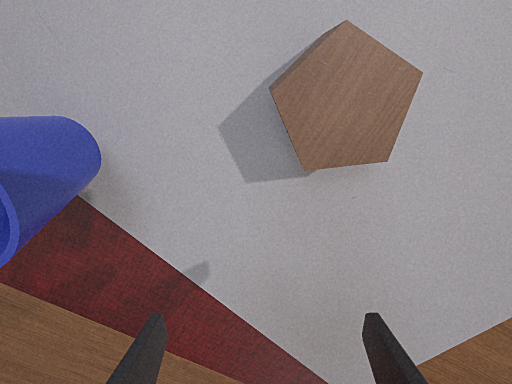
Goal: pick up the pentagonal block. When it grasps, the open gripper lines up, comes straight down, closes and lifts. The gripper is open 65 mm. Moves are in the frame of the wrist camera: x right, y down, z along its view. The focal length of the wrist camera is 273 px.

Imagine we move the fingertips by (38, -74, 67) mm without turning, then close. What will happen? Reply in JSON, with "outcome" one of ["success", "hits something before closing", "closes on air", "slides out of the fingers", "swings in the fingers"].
{"outcome": "success"}

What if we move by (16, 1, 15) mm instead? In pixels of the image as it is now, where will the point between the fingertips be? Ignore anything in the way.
(304, 309)

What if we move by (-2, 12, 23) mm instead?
(256, 327)
